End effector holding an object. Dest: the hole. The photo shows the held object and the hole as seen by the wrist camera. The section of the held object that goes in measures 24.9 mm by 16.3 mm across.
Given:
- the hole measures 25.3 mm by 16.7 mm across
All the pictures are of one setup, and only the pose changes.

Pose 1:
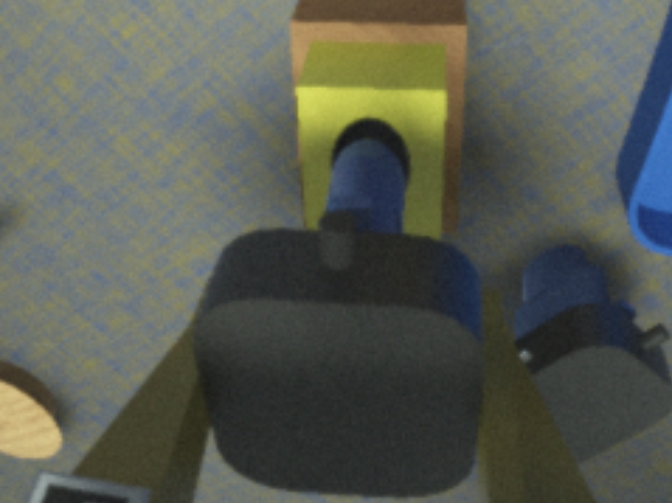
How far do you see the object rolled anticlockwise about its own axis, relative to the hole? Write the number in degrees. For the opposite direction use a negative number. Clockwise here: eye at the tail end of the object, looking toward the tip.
0
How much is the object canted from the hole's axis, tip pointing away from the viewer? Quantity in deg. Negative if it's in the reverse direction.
0
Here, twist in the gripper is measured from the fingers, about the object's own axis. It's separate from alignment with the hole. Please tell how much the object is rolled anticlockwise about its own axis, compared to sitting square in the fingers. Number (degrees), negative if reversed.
0
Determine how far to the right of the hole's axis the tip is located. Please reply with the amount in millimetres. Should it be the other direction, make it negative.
0.0
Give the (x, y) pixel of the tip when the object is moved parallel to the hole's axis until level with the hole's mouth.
(370, 167)

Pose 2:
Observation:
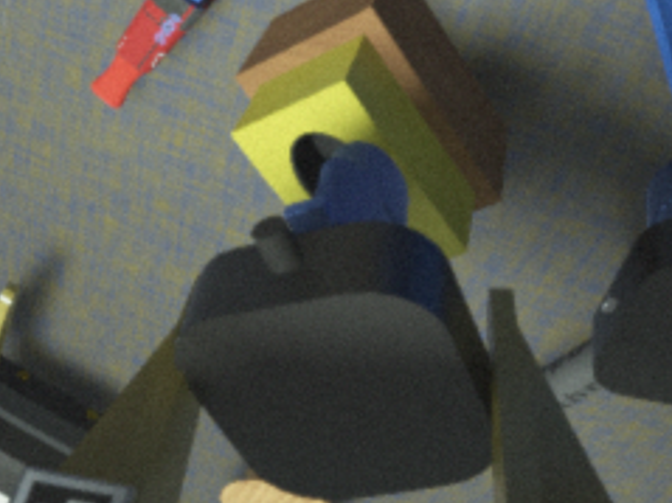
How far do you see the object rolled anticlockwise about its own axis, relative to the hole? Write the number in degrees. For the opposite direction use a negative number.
-13
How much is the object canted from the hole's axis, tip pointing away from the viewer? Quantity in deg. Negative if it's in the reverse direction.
3
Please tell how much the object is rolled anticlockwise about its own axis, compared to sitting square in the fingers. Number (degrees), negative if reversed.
19
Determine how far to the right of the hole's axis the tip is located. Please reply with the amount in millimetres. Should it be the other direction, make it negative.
7.7
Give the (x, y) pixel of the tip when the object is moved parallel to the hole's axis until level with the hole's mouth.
(373, 171)

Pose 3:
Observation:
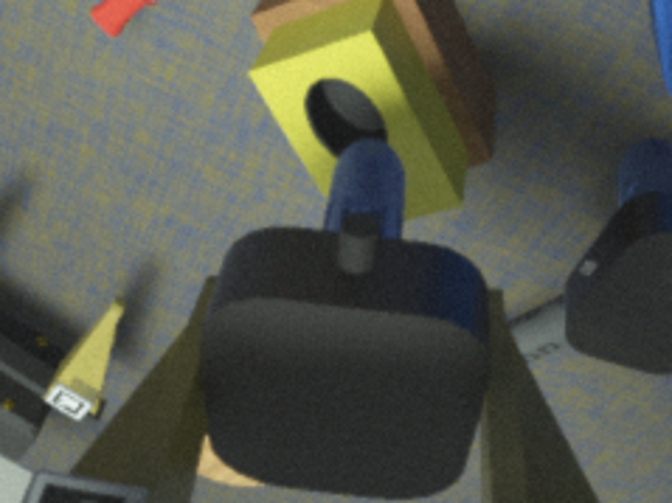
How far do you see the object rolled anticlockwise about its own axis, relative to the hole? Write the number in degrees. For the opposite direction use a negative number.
-31
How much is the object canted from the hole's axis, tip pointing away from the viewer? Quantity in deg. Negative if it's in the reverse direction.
4
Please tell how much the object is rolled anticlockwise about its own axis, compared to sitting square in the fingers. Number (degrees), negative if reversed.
-6
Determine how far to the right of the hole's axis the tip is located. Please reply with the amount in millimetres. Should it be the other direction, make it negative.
8.8
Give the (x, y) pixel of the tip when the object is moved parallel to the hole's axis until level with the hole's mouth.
(381, 136)

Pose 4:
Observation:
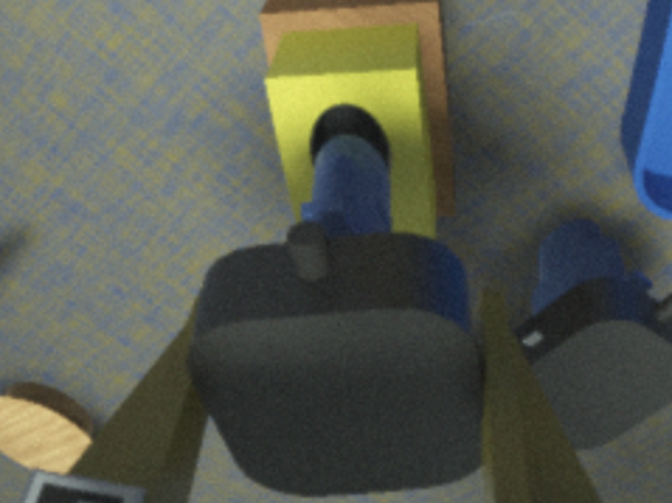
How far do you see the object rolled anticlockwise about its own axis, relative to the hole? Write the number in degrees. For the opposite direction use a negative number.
3
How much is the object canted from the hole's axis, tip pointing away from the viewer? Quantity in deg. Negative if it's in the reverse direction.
-1
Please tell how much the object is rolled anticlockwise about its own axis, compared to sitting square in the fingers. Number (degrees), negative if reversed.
9
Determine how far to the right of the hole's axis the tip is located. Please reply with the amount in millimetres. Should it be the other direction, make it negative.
1.3
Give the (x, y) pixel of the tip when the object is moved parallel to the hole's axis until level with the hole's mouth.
(354, 166)

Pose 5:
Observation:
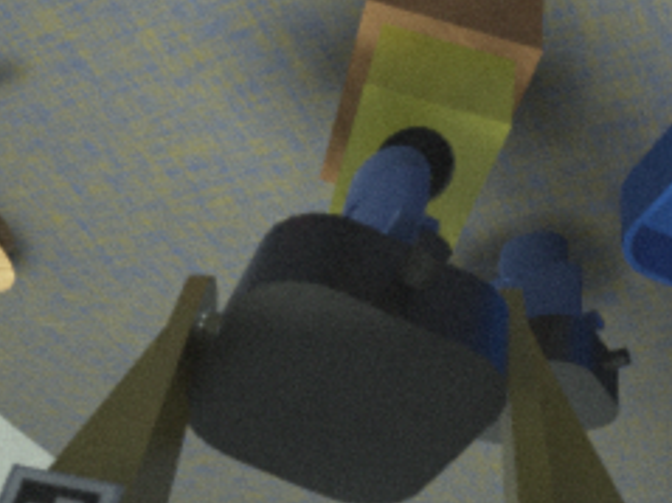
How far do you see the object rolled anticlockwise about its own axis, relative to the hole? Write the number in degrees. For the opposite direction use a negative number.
-11
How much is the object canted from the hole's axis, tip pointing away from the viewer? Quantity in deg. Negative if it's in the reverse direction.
11
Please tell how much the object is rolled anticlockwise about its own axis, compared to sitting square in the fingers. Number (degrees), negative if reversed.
-26
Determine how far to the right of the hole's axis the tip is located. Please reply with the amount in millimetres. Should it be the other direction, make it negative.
-4.3
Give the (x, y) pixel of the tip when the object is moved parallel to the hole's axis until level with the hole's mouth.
(394, 164)

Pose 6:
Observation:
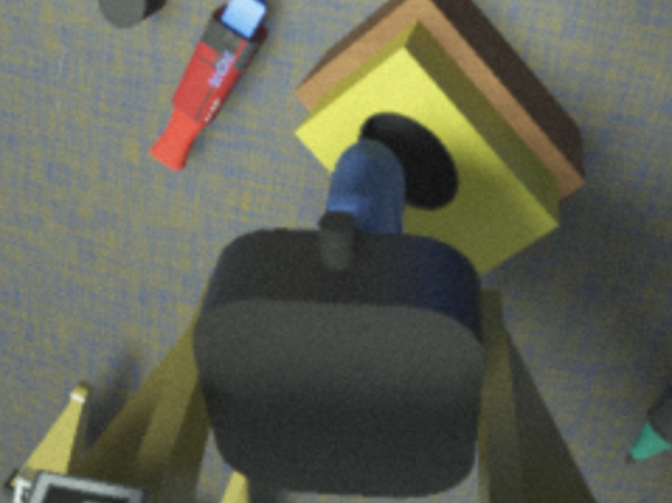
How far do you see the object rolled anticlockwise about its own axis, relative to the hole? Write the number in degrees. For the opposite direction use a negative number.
-42
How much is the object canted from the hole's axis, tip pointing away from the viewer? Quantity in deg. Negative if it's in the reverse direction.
-6
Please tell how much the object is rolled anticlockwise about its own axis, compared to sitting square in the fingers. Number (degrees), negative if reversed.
0
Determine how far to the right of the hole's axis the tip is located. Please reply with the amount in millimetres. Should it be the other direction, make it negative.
-6.2
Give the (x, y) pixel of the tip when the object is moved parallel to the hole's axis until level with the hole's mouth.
(370, 180)

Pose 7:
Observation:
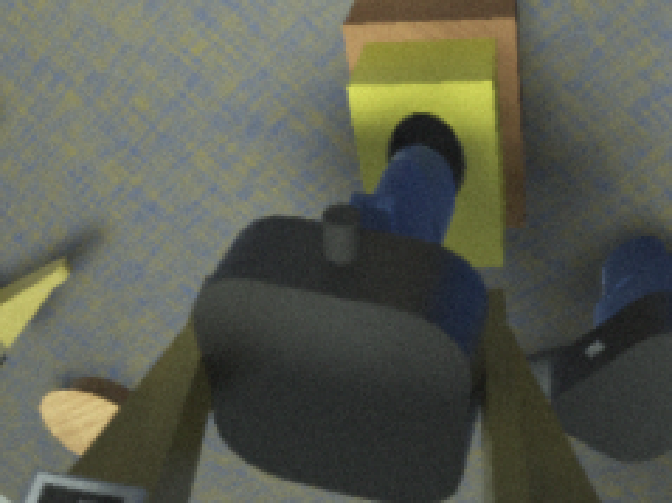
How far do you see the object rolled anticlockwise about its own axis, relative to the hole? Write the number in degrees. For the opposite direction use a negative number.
-7
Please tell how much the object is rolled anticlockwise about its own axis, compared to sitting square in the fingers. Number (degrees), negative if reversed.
0
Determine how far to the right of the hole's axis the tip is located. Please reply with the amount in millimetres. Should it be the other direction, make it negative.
-0.1
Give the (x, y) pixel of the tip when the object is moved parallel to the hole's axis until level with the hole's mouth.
(426, 162)

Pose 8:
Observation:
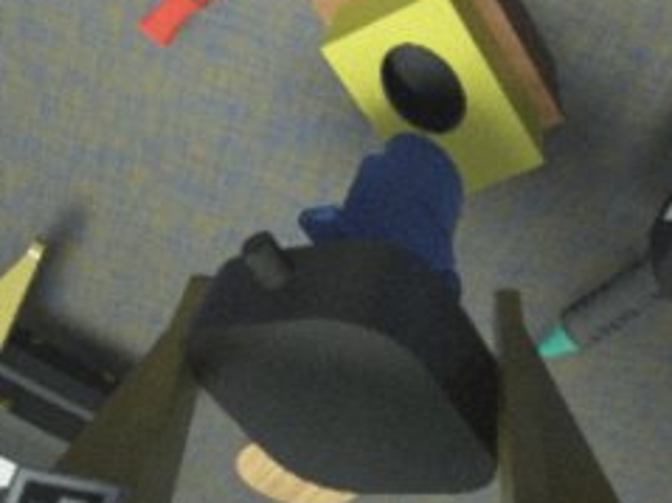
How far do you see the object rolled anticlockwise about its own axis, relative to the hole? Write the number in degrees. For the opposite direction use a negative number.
-5
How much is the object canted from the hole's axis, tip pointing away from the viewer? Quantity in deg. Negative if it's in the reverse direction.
-6
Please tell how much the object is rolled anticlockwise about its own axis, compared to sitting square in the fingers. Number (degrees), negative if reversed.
26
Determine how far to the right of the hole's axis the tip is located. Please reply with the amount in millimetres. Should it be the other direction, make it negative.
2.5
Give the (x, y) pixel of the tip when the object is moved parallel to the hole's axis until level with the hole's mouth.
(430, 115)
